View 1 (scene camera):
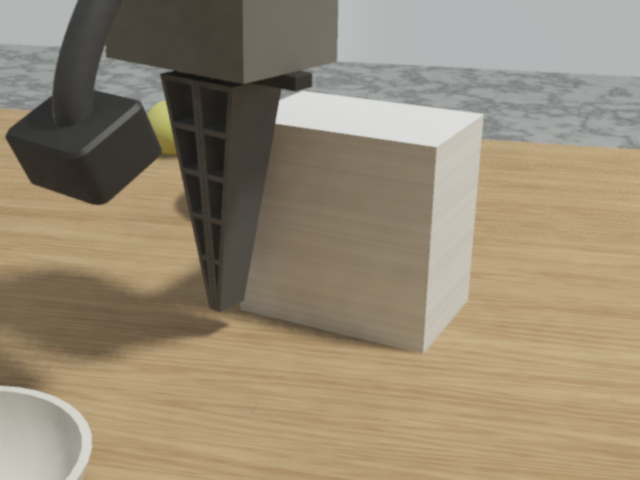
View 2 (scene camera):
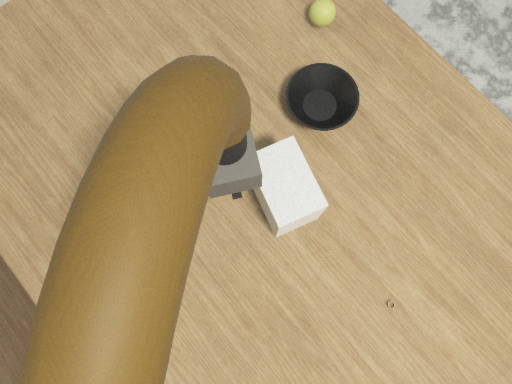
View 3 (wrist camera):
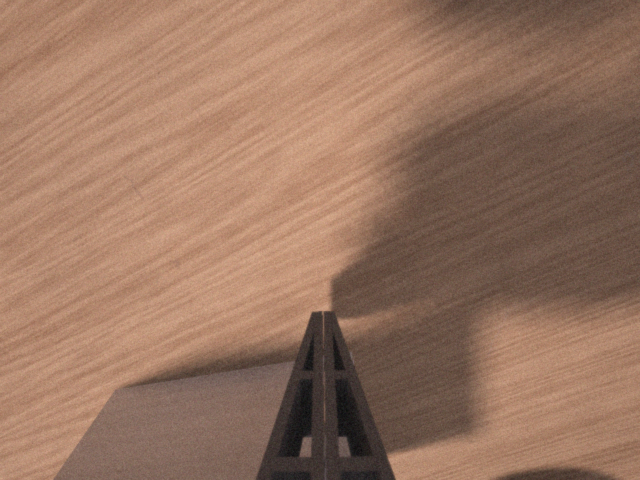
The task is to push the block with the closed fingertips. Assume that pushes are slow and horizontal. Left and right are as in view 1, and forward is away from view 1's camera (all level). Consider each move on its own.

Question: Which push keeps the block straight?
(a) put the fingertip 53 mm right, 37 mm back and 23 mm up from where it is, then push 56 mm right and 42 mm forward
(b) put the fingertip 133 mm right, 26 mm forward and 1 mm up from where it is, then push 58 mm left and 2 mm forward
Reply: (b)
